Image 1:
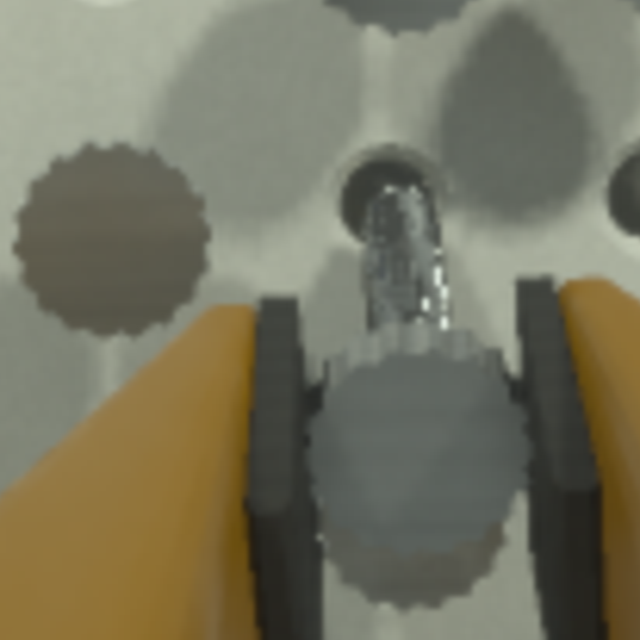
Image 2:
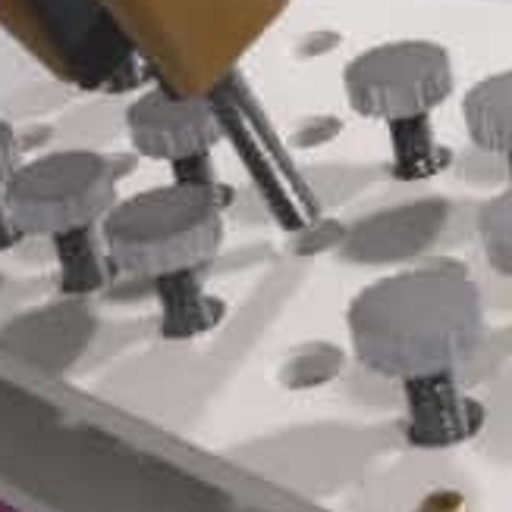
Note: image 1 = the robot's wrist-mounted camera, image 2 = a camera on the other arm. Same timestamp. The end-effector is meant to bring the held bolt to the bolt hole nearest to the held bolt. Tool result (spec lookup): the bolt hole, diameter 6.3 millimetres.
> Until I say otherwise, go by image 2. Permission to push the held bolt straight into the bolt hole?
Not yet. Swing the held bolt's tail end 13.7° right and 5.1° farther from the camera, pivoting on its tip. Shift the held bolt 0.8 mm farther from the camera. Then guide it straight in.
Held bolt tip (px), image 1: (400, 222)
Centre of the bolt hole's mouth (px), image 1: (388, 206)
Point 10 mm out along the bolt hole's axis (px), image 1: (403, 226)
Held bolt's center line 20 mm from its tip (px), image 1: (410, 349)
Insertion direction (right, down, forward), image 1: [-0.06, -0.15, 0.99]
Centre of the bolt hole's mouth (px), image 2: (307, 236)
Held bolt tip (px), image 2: (300, 218)
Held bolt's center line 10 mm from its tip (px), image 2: (260, 149)
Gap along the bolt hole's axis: 2.8 mm
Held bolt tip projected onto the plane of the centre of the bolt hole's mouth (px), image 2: (306, 240)
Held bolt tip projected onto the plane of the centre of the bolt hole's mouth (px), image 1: (396, 216)
